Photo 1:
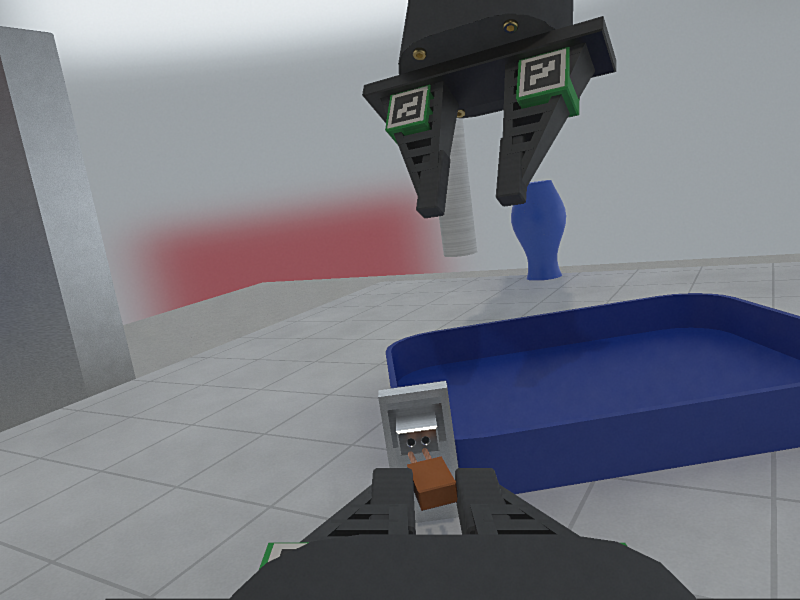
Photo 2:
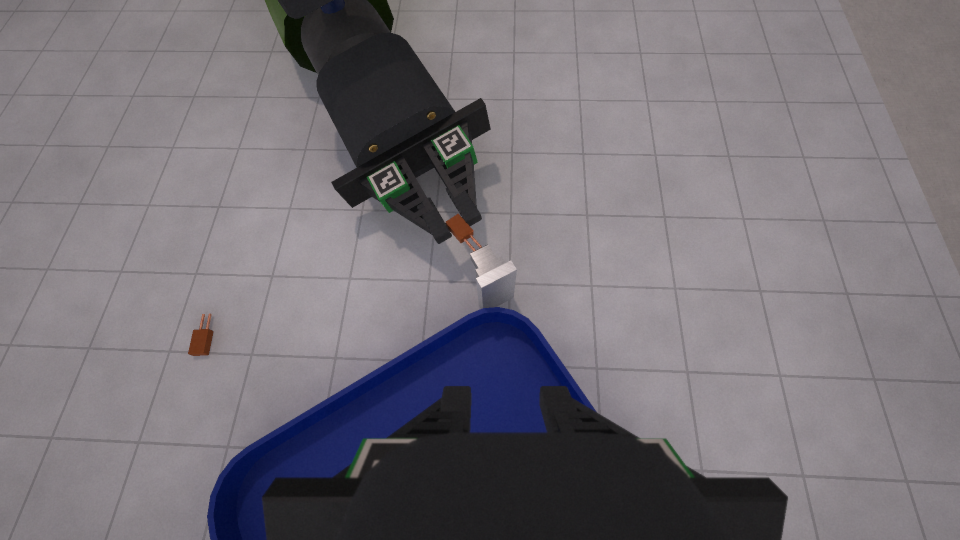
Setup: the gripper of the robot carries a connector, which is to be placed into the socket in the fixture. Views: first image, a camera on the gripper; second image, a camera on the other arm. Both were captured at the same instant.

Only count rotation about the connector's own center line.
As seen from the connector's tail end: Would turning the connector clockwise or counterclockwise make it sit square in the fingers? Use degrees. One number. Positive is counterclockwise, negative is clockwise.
-10

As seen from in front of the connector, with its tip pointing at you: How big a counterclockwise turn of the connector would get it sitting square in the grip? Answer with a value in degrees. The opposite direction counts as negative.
10

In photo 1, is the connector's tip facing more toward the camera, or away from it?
Away

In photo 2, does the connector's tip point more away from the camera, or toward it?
Toward

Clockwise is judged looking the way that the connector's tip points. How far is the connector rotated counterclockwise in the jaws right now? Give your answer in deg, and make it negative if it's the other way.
10

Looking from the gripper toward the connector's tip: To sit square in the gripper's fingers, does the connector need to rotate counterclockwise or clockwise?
Clockwise
